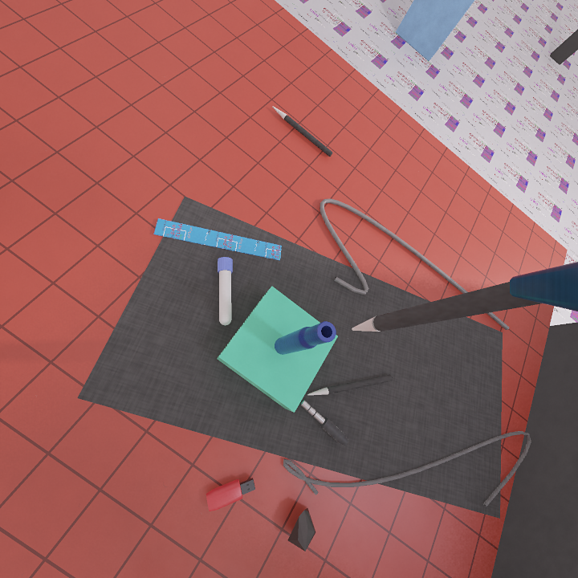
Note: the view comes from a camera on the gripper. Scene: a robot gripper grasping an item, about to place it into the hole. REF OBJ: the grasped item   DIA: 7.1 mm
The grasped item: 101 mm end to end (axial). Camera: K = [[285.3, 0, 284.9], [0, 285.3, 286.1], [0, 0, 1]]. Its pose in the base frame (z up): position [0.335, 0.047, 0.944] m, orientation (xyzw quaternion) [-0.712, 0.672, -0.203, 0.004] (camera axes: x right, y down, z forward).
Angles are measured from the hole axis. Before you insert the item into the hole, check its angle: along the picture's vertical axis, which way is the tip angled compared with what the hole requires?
Up

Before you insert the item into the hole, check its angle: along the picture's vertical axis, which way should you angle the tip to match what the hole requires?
Down

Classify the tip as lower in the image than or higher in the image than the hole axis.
lower

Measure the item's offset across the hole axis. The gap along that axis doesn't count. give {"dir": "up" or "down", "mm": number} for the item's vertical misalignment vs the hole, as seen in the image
{"dir": "down", "mm": 3}

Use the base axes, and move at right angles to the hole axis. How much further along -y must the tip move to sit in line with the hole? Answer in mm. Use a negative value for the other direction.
0

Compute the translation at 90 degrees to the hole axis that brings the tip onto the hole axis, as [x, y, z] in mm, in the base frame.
[2.9, 0.4, 0.0]

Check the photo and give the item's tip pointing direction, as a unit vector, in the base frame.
[0.02, 0.04, -1.00]

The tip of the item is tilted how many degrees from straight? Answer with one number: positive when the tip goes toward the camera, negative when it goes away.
+2°

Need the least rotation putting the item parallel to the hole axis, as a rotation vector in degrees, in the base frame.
[-2, 1, 0]

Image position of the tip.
(353, 329)

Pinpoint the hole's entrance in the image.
(326, 331)

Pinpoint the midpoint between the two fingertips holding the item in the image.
(529, 286)

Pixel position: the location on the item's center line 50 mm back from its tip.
(428, 313)

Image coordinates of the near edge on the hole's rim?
(321, 333)

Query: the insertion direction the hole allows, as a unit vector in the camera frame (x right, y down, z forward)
[-0.28, 0.28, 0.92]

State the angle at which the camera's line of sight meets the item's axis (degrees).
33°

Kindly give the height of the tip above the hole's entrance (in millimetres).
31 mm

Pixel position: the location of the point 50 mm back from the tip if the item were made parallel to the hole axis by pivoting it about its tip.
(423, 309)

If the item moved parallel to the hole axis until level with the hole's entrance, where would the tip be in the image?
(327, 336)

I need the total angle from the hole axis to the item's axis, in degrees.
3°
